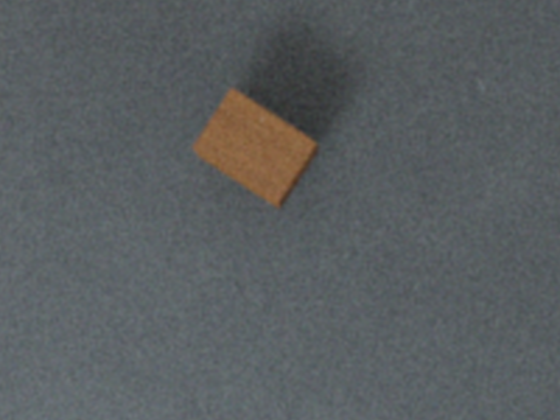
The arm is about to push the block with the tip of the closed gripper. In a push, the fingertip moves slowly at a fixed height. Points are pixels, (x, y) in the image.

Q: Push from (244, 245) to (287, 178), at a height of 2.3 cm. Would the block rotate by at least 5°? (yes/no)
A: yes
